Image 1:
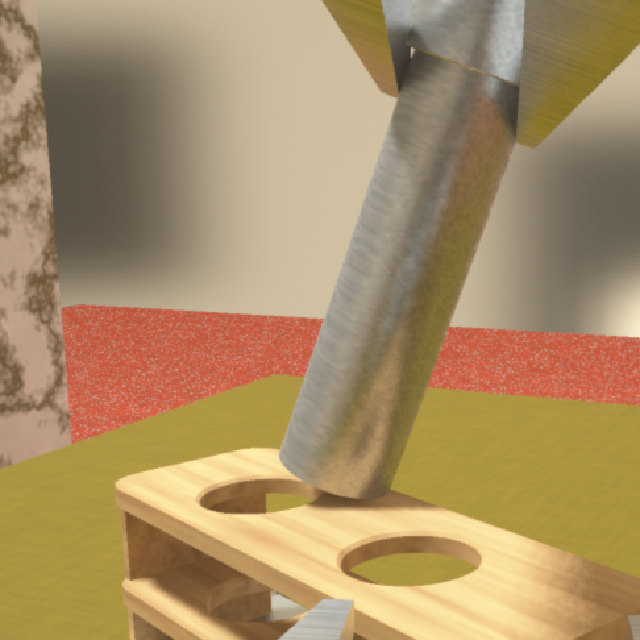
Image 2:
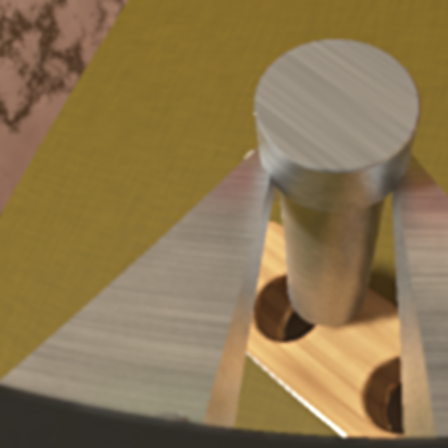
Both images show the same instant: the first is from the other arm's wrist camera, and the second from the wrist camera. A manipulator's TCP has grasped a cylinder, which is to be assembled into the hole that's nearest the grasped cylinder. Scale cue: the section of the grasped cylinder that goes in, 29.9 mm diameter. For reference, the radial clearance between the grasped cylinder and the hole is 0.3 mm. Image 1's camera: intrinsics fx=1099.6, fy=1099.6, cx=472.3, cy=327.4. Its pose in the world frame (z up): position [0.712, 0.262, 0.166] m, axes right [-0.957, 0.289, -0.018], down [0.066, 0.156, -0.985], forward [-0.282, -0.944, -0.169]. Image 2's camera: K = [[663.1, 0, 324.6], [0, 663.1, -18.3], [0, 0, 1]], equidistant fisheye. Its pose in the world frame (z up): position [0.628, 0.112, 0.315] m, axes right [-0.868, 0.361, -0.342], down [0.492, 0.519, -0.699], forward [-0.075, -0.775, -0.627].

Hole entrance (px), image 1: (260, 493)
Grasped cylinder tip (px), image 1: (335, 470)
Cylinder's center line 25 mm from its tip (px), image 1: (366, 382)
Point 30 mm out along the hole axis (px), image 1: (254, 379)
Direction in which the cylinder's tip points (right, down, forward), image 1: [-0.34, 0.92, 0.22]
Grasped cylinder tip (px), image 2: (327, 290)
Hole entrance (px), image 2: (286, 306)
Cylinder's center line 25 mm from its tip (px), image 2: (328, 266)
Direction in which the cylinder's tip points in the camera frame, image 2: [-0.02, 0.73, 0.68]
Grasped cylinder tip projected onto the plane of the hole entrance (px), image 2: (332, 295)
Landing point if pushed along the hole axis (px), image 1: (336, 490)

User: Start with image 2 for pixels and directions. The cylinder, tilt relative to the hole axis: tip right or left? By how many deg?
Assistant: 20.9° left

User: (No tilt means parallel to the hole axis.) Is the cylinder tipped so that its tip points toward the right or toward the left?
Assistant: Its tip points toward the left.

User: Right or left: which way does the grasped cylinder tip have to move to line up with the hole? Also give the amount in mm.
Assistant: 19 mm left

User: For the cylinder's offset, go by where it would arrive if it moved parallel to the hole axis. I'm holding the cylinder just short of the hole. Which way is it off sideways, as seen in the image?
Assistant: Right.

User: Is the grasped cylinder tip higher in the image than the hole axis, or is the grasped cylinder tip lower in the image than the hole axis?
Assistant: Higher

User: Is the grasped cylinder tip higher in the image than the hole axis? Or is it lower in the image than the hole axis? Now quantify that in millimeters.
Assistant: 3 mm higher
